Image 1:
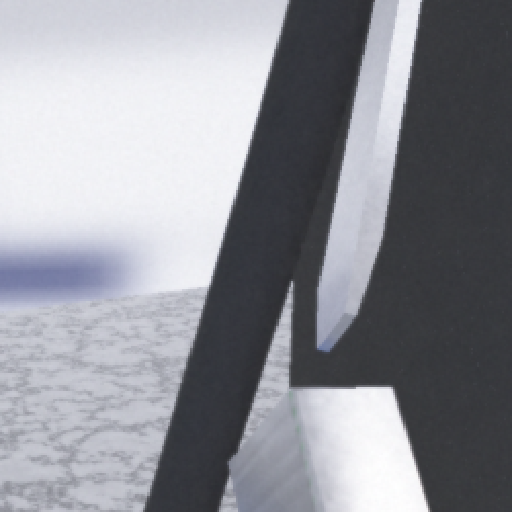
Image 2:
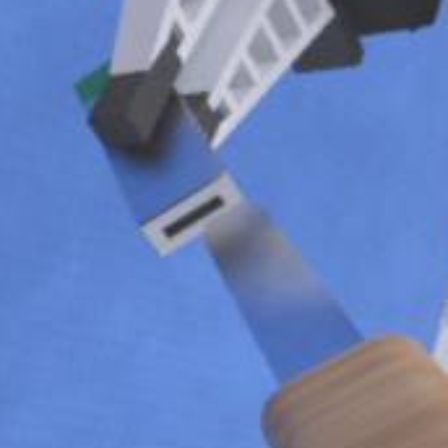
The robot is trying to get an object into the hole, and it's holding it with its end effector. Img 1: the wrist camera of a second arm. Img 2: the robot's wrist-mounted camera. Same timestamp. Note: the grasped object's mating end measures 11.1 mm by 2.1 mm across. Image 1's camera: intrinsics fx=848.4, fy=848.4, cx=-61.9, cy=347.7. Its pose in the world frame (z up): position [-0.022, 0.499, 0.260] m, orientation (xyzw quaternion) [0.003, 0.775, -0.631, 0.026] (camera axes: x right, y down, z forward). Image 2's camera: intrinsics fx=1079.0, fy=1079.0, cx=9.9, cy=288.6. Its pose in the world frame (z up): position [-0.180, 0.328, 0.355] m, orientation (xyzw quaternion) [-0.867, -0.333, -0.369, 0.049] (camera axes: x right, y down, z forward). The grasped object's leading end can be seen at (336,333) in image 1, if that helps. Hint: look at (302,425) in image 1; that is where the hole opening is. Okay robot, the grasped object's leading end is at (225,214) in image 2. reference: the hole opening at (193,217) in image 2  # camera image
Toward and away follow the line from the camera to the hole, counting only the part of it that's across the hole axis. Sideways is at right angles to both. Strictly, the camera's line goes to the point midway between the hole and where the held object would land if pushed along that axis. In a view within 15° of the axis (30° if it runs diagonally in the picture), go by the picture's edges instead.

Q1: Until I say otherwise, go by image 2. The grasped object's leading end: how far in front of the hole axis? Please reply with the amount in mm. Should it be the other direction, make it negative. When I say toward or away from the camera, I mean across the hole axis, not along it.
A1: 3.1
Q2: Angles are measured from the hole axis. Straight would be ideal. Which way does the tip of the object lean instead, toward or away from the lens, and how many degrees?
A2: Away from the lens, 21°
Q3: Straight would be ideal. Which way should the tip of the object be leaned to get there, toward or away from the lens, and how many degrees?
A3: Toward the lens, 21°
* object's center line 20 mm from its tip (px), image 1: (365,171)
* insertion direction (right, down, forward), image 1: [0.02, 0.88, -0.47]
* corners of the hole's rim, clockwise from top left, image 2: (160,229), (218,193), (226,204), (168,240)
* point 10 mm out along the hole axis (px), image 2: (210,249)
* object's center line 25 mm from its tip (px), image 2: (255,261)
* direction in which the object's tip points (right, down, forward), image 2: [0.00, -0.35, 0.94]
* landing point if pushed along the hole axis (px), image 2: (212,191)
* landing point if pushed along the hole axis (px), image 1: (354,402)
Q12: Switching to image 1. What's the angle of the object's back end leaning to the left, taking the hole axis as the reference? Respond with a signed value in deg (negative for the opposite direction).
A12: -20
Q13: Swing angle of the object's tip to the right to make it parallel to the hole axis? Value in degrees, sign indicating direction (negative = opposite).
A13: 20
